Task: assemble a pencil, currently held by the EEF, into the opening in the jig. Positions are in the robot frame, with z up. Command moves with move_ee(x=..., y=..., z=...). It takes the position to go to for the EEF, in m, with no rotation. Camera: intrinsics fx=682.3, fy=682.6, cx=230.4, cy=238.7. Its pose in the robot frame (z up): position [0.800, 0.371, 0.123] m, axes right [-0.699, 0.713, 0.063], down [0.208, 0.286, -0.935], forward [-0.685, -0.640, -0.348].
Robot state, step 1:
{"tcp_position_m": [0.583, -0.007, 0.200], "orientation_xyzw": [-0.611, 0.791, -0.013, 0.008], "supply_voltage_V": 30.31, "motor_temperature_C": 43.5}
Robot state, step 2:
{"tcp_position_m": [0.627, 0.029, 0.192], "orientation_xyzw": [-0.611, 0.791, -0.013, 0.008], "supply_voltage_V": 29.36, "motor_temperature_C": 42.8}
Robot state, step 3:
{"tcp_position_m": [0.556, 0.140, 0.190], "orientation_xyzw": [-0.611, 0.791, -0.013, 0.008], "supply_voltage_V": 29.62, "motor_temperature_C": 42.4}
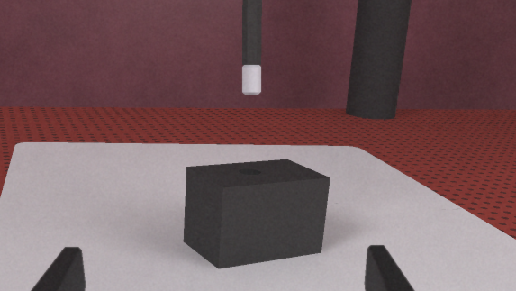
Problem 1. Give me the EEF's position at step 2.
[0.627, 0.029, 0.192]
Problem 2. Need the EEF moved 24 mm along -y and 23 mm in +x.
move_ee(x=0.579, y=0.116, z=0.190)
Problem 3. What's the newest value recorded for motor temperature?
42.4 C
